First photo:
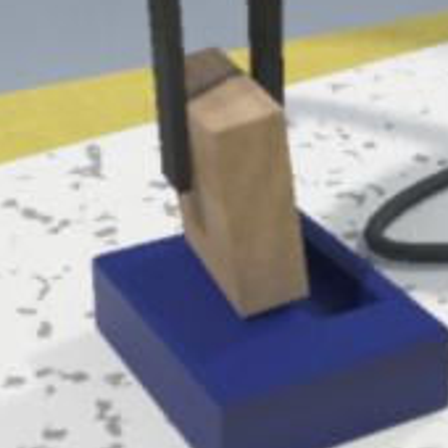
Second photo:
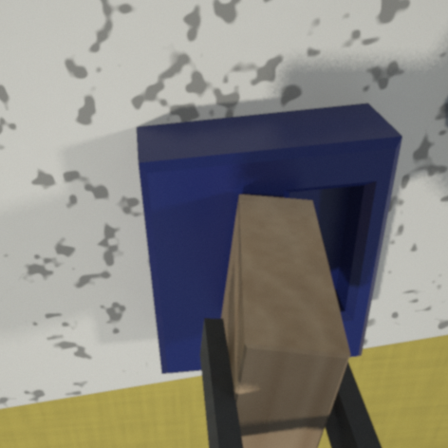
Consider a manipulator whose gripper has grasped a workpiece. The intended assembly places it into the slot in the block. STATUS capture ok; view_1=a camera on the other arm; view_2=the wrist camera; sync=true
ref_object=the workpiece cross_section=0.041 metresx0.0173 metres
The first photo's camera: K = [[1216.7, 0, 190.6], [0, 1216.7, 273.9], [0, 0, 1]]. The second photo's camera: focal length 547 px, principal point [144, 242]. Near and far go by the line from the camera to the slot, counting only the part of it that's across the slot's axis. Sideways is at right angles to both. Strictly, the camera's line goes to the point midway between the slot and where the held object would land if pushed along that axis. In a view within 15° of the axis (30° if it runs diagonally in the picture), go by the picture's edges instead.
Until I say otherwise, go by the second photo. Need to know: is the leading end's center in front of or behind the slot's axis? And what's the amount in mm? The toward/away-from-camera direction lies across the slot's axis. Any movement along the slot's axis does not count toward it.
In front, 9.2 mm

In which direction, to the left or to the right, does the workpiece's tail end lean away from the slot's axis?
Left

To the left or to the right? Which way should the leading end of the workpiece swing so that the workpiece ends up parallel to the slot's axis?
Left

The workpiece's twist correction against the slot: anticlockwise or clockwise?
The twist correction is anticlockwise.

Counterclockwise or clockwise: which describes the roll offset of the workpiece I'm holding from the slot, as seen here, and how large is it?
Clockwise, 7°.

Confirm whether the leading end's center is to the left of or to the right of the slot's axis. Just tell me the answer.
Left
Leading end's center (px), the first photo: [244, 265]
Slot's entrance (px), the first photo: [307, 266]
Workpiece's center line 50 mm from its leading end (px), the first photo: [214, 87]
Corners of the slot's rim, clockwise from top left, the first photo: [236, 239], [296, 223], [385, 295], [319, 315]
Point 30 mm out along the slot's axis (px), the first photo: [311, 160]
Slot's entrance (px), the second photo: [321, 261]
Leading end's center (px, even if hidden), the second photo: [262, 263]
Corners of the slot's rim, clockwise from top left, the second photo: [291, 196], [367, 188], [347, 316], [283, 322]
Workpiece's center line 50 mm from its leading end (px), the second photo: [276, 425]
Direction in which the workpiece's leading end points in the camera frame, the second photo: [0.12, -0.57, 0.81]
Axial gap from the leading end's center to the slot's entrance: 3.1 mm
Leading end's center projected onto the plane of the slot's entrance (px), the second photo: [260, 256]
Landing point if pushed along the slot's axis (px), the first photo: [243, 276]
